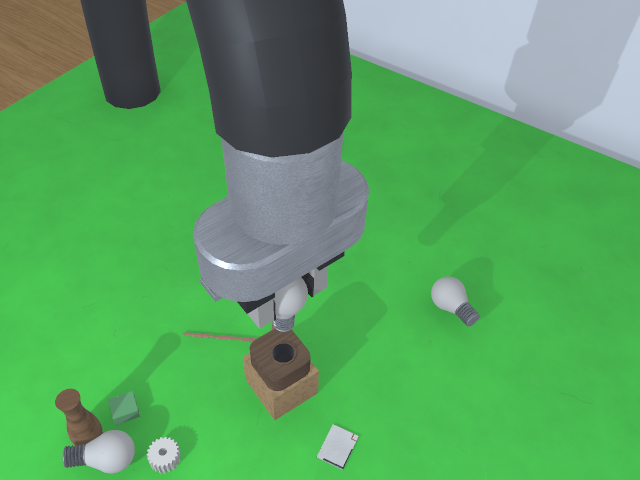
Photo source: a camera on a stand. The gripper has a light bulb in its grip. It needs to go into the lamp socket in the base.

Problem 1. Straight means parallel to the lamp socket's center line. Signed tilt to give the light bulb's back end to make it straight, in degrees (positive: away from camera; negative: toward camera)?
-2°
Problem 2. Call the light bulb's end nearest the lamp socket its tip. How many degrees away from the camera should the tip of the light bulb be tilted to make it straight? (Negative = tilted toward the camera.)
2°
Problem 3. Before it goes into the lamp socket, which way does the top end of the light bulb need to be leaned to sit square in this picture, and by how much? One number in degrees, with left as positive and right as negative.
3°
